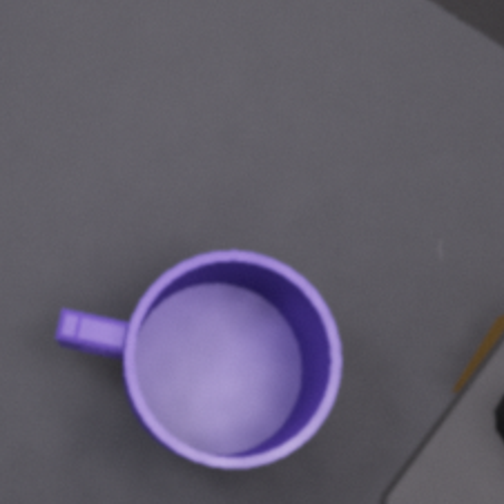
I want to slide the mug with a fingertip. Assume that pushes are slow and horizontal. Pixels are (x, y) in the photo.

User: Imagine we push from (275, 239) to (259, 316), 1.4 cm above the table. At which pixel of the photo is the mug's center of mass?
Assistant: (208, 362)

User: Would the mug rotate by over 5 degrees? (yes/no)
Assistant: yes
